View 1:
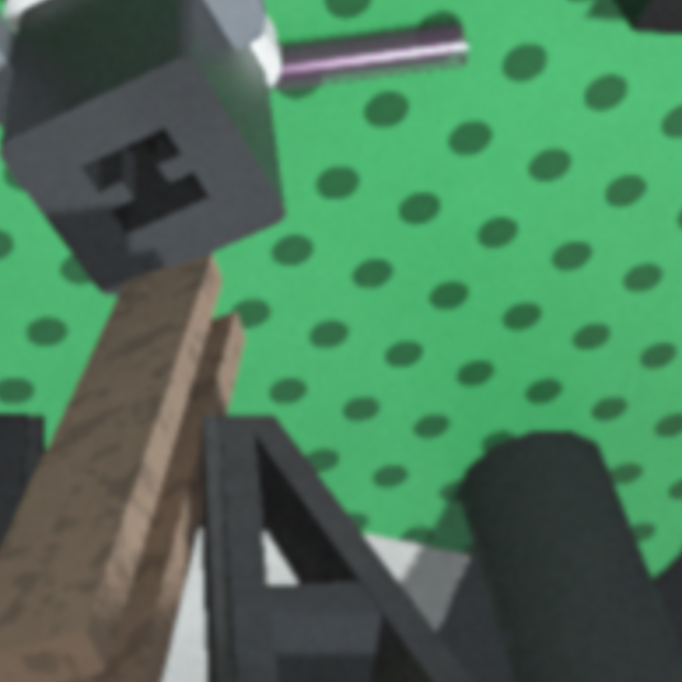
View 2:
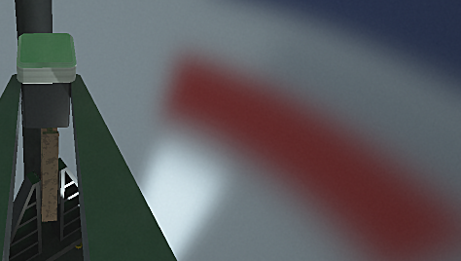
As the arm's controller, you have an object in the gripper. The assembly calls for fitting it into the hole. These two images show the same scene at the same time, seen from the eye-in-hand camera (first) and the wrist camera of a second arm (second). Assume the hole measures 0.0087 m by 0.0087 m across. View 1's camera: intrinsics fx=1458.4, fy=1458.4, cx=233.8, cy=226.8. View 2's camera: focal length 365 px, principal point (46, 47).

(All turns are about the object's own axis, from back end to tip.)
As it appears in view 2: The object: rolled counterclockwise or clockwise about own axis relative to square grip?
clockwise
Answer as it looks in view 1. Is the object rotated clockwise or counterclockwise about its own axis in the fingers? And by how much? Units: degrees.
counterclockwise, 22.9 degrees
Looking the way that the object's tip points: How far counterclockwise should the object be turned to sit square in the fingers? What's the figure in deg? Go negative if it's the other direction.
-22.9
